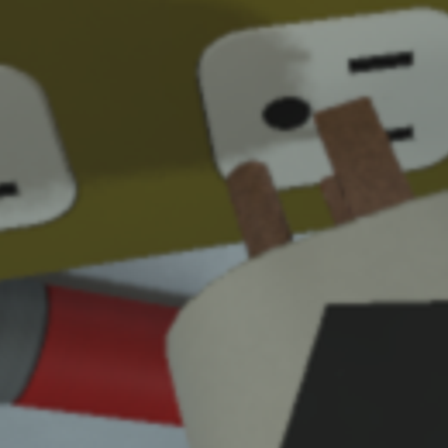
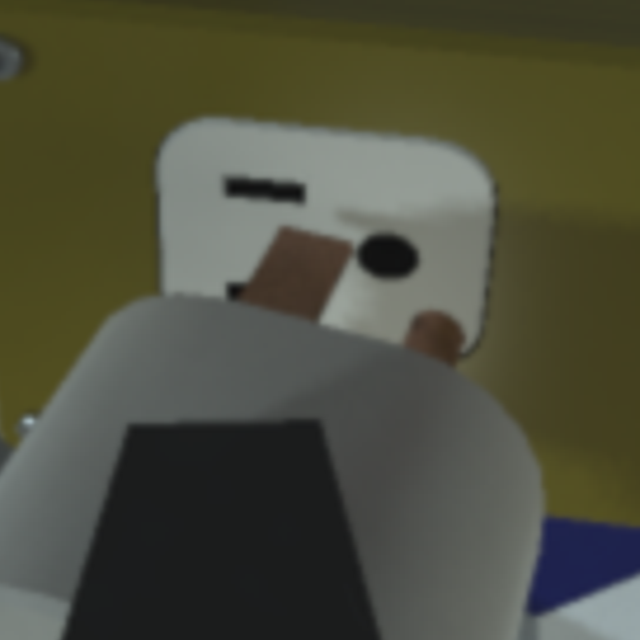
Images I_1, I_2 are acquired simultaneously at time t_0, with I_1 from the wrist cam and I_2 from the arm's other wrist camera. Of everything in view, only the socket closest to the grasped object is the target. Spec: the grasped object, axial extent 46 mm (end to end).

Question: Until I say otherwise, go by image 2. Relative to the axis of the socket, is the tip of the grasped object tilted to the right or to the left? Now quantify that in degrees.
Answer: 12 degrees right
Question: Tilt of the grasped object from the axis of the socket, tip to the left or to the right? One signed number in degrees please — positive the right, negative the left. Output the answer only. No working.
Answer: 12
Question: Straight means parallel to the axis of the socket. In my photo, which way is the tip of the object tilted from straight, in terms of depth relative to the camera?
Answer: Away from the camera
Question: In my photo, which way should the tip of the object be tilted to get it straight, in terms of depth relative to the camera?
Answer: Toward the camera
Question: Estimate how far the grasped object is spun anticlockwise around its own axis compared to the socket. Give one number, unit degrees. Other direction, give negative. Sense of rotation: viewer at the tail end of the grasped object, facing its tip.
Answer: 1
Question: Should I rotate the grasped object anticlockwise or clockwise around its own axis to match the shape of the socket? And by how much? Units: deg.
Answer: 1 degree clockwise
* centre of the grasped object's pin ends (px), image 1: (298, 154)
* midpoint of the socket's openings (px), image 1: (338, 106)
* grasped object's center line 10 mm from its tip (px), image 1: (326, 230)
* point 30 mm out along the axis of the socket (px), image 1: (372, 345)
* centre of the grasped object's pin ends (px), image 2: (372, 311)
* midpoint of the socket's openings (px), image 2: (321, 249)
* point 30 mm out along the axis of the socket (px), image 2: (273, 543)
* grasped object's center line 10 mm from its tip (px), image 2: (335, 390)
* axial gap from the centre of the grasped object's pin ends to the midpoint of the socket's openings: 6.4 mm
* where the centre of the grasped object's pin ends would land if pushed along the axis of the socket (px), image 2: (378, 258)
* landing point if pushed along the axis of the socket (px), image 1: (293, 111)
